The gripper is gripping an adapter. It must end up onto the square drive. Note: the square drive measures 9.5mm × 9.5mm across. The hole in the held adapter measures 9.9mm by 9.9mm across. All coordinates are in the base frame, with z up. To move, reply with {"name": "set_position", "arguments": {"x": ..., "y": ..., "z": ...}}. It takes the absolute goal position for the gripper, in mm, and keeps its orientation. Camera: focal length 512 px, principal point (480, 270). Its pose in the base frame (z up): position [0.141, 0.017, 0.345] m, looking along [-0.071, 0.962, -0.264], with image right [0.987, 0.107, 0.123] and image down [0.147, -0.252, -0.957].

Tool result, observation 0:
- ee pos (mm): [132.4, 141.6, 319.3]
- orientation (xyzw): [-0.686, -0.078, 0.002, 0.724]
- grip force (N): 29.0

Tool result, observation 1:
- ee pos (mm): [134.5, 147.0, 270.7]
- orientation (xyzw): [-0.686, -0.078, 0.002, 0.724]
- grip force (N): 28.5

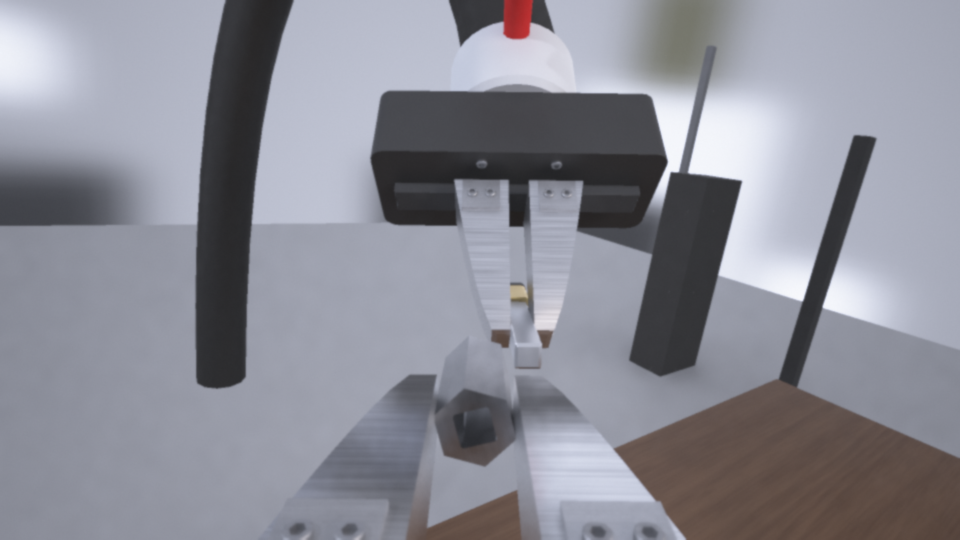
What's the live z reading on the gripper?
270.7 mm

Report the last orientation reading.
[-0.686, -0.078, 0.002, 0.724]

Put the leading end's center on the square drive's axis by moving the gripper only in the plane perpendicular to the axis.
{"name": "set_position", "arguments": {"x": 151.7, "y": 149.1, "z": 275.9}}

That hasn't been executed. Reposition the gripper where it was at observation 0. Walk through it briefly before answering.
Now at [134.5, 147.0, 270.7]
Move by [-2.1, -5.4, 48.6]
x: 134.5 - 2.1 = 132.4
y: 147.0 - 5.4 = 141.6
z: 270.7 + 48.6 = 319.3
So: {"name": "set_position", "arguments": {"x": 132.4, "y": 141.6, "z": 319.3}}

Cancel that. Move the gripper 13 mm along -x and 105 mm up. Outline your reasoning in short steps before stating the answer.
Now at [134.5, 147.0, 270.7]
Move by [-13.0, 0.0, 105.0]
x: 134.5 - 13.0 = 121.5
y: 147.0 + 0.0 = 147.0
z: 270.7 + 105.0 = 375.7
So: {"name": "set_position", "arguments": {"x": 121.5, "y": 147.0, "z": 375.7}}
